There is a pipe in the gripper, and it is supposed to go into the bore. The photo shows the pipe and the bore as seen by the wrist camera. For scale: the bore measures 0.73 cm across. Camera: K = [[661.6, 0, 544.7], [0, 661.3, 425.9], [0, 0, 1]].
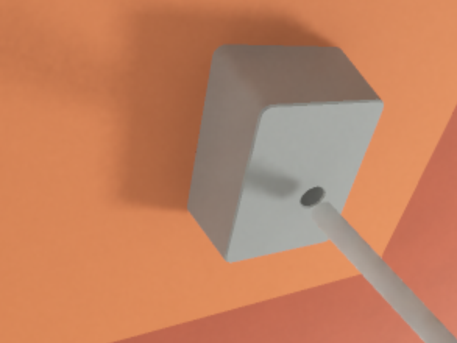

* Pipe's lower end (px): (321, 211)
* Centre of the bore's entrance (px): (312, 197)
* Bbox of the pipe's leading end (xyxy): [310, 201, 331, 221]
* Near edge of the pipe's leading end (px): (316, 205)
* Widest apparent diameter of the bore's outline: 26 px
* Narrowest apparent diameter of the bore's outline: 15 px
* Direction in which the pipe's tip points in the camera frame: [-0.68, -0.72, 0.14]
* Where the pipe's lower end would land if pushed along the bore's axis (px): (307, 193)
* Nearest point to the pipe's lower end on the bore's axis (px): (326, 215)
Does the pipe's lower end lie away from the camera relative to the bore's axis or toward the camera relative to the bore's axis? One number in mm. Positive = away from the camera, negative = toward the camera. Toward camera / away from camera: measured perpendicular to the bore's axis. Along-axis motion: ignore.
-3
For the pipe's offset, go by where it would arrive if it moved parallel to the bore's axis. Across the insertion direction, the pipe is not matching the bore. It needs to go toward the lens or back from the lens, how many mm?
Back from the lens, 3 mm.
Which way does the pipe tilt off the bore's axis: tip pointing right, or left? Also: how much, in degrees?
Left, 5°
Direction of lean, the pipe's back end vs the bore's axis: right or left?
Right
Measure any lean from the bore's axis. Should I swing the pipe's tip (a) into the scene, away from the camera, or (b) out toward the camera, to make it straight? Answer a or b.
b
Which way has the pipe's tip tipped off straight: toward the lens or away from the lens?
Away from the lens, by 2°.
